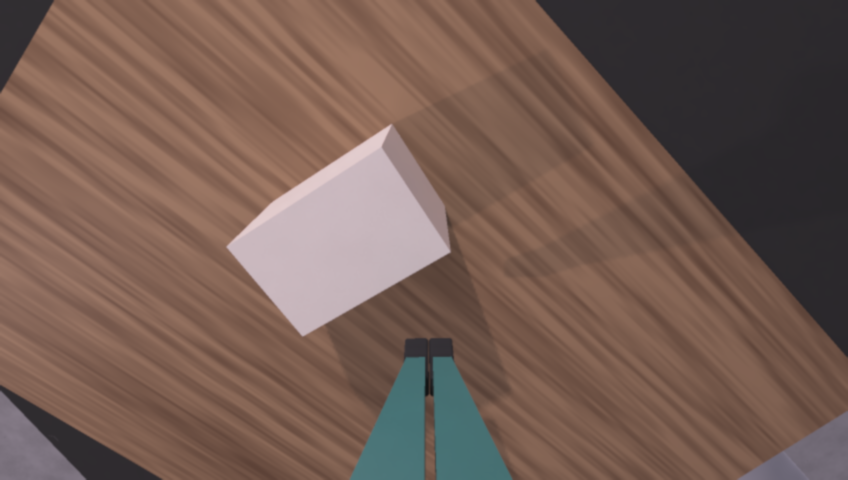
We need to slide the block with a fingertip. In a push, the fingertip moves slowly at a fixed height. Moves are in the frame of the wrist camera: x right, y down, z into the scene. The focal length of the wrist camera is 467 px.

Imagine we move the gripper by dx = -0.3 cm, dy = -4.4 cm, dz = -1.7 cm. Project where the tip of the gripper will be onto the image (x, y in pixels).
(419, 216)

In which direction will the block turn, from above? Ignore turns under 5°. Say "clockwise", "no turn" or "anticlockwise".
anticlockwise
